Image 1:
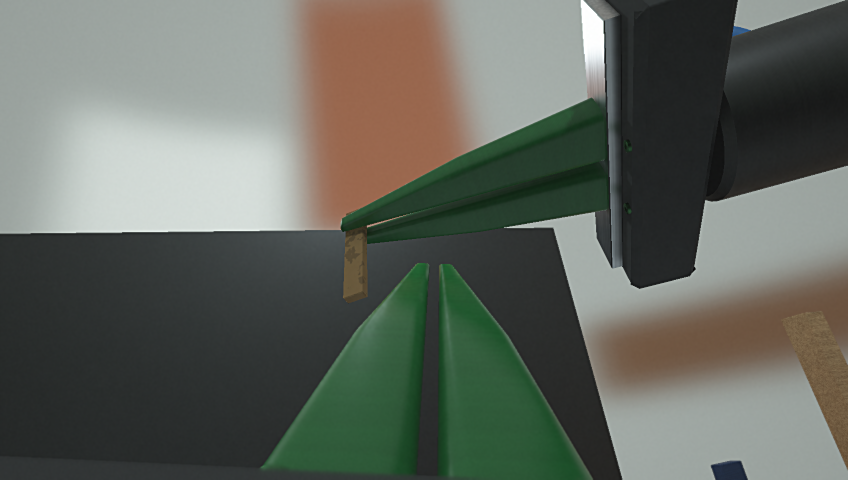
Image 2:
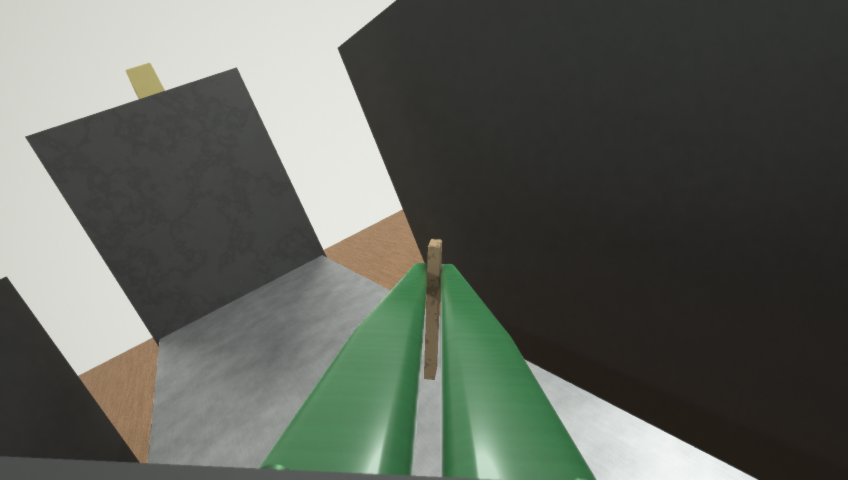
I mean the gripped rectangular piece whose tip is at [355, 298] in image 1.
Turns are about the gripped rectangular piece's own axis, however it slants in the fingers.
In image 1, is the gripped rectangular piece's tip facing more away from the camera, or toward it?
toward
